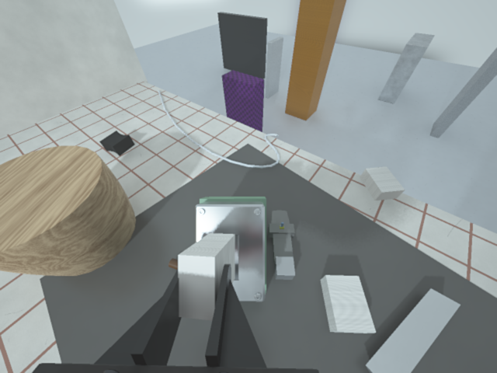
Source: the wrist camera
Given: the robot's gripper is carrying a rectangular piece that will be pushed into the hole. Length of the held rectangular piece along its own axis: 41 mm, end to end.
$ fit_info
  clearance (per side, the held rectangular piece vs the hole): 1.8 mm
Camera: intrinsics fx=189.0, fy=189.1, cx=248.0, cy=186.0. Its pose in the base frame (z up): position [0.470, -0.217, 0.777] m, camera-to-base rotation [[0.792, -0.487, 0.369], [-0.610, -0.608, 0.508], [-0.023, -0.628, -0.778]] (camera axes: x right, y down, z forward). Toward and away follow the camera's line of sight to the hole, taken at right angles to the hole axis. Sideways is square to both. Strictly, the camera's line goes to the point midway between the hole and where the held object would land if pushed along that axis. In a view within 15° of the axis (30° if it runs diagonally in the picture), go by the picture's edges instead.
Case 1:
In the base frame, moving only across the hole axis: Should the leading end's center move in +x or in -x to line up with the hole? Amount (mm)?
-x, 3.6 mm
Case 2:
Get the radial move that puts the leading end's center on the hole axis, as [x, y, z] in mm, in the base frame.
[-3.6, -3.3, -4.1]
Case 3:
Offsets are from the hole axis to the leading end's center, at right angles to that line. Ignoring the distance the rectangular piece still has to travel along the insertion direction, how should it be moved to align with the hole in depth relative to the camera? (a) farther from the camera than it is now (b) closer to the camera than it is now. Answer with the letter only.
a
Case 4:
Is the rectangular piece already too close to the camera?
Yes
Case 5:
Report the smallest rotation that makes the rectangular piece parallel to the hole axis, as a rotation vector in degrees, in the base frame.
[4, 4, 5]
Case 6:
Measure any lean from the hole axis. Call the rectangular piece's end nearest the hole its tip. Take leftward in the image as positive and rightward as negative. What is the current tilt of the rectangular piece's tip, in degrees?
-7.1°
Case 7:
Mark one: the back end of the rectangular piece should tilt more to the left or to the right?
right
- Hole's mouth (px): [223, 257]
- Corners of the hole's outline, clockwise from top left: [209, 235], [238, 235], [238, 279], [209, 279]
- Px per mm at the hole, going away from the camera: 1.3
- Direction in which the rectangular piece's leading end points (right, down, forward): [0.16, -0.01, 0.99]
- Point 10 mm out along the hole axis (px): [221, 263]
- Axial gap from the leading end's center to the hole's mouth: 12.1 mm
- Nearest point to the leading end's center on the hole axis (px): [220, 264]
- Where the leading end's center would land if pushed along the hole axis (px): [224, 249]
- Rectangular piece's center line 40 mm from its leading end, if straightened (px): [208, 287]
